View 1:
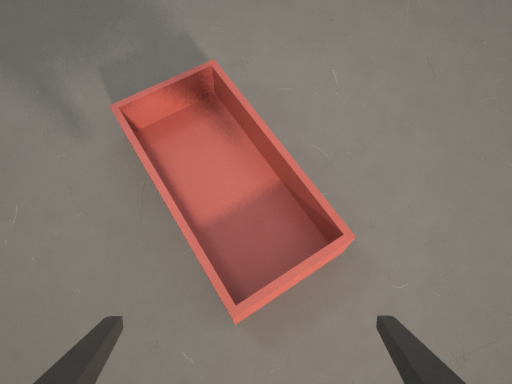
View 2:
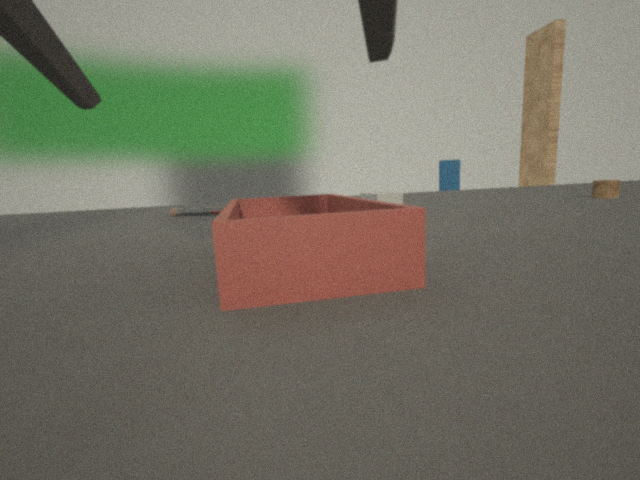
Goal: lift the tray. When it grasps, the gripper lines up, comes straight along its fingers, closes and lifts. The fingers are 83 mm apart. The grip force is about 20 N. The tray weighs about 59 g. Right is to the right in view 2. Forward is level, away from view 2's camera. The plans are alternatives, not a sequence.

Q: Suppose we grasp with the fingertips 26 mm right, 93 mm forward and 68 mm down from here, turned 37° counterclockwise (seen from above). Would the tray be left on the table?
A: Yes.

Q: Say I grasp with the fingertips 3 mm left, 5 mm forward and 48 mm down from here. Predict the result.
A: It slips out as the fingers close.

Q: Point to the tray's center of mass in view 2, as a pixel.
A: (298, 237)

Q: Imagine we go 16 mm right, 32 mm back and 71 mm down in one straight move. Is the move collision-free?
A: No

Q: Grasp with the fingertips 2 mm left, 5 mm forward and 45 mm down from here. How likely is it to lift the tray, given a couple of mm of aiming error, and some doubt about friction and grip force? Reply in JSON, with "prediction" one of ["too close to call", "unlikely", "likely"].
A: {"prediction": "unlikely"}

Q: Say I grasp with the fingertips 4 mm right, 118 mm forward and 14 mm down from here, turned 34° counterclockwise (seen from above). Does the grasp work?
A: No

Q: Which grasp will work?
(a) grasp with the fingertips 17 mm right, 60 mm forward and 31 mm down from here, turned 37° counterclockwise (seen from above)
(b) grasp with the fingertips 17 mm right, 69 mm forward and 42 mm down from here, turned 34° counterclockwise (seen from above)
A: (b)

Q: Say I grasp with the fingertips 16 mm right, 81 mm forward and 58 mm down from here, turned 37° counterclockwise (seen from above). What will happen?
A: It's held firmly, and lifts cleanly.

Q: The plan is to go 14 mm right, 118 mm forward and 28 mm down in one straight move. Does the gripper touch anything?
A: No.

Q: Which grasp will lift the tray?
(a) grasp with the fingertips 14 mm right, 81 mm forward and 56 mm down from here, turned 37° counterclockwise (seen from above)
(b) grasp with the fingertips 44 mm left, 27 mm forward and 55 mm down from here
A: (a)

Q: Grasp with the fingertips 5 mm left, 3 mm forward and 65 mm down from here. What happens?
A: A finger hits the table on the way in.
